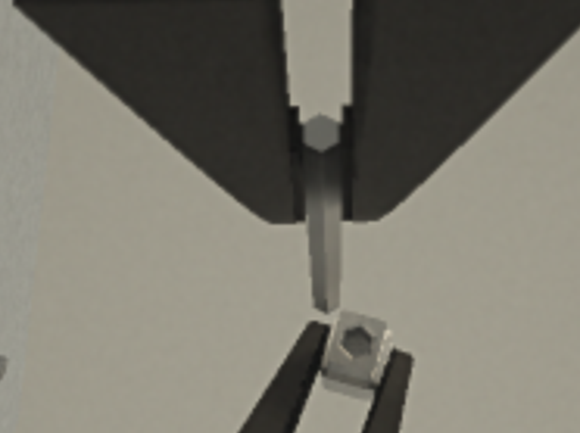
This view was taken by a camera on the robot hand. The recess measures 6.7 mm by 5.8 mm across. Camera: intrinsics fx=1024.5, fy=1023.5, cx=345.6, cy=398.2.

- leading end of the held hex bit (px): x=326, y=300
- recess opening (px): x=357, y=340
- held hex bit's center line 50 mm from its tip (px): x=323, y=197
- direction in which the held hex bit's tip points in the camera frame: [-0.01, 0.22, 0.98]
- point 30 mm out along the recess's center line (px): x=360, y=297
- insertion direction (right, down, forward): [-0.01, 0.19, 0.98]
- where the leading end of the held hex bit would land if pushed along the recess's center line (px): x=326, y=300
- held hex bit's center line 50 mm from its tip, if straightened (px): x=323, y=205
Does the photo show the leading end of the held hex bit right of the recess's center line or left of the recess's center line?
left
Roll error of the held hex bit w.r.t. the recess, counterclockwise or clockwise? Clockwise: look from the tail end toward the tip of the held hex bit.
counterclockwise
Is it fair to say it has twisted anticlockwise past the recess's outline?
Yes
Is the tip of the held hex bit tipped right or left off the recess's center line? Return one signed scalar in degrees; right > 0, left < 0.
0
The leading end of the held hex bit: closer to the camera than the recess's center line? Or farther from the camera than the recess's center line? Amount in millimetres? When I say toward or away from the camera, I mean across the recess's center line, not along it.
farther, 8.1 mm
